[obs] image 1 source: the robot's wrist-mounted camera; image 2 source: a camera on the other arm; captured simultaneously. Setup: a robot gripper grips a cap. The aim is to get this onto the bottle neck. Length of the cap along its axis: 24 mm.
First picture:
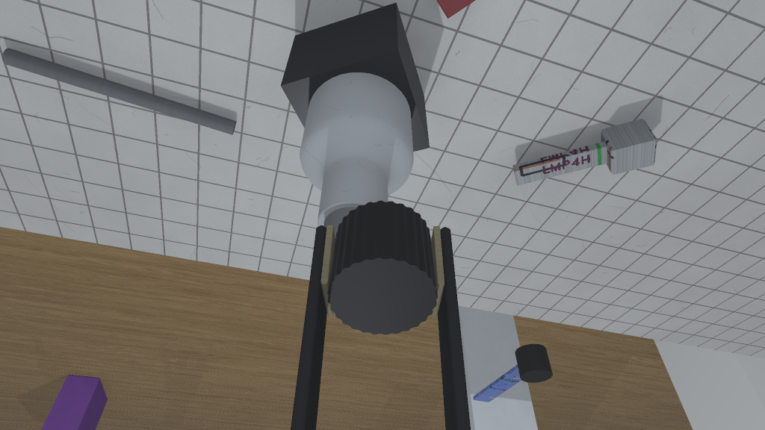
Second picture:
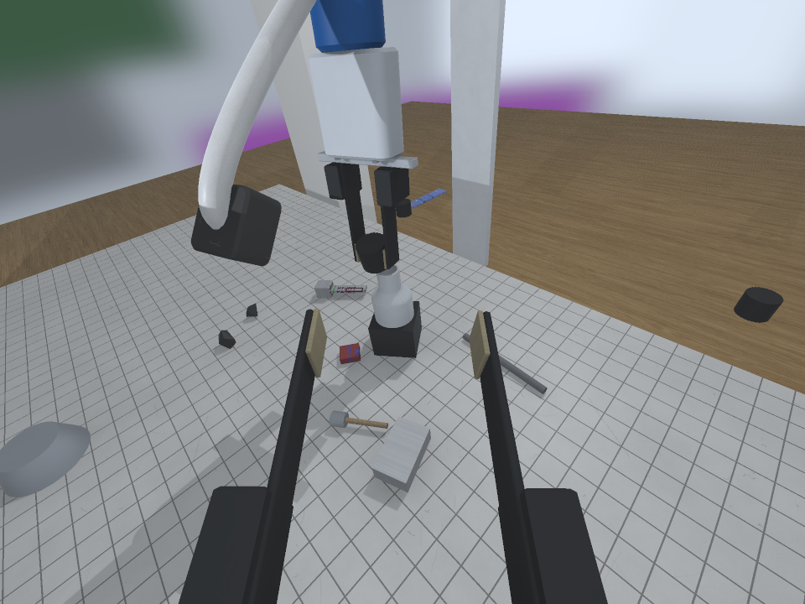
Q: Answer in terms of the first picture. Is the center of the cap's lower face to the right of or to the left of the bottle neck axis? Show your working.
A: Leading end at (383, 239), bottle neck at (352, 226)
Gap along the axis ≈ 5.6 mm
Pushed straight on, it lands at (383, 225)
Its miss has a component of 30.5 px to the right
Scale that way ≈ 3.3 px/mm
Offset = 30.5 / 3.3 = 9.2 mm
=> Right
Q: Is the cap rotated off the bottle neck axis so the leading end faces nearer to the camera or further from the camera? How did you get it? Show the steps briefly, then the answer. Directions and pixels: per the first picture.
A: Leading end at (383, 239)
20 mm back along its center line: (382, 288)
If it were straight, that would be at (383, 298)
The difference has a component of 8.3 px nearer to the camera
At about 2.09 px/mm, that's 8.3 / 2.09 = 4.0 mm
Its tail end leans asin(4.0 / 20) = 12° that way, so its leading end points further from the camera
=> Further
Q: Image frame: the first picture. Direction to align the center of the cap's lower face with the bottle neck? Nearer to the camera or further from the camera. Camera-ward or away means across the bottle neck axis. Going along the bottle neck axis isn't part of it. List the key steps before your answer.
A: The first picture: leading end at (383, 239), bottle neck at (352, 226)
The second picture: leading end at (377, 262), bottle neck at (387, 269)
Let g be the gap along the axis, d the offset away from the first picture's camera, and s the offset to the right in the first picture
s ≈ 9.2 mm
In the first picture it looks 3.2 mm out along the axis: 0.76 g + 0.65 d - 0.03 s = 3.2
In the second picture it looks -8.1 mm across the axis (right is positive): 0.61 d - 0.79 s = -8.1
Solving: g = 5.7 mm, d = -1.4 mm
=> Further
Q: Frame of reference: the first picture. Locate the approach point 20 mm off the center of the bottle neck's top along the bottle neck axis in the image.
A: (349, 281)
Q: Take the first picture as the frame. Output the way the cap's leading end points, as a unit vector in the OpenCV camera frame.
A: [0.00, -0.59, 0.81]
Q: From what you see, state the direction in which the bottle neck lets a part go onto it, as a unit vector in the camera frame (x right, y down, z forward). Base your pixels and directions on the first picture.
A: [-0.01, -0.74, 0.67]
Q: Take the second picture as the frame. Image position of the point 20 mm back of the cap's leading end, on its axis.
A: (371, 246)
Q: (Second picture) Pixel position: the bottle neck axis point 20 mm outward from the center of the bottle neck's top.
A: (384, 250)
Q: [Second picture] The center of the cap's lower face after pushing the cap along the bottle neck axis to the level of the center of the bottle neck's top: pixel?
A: (378, 267)
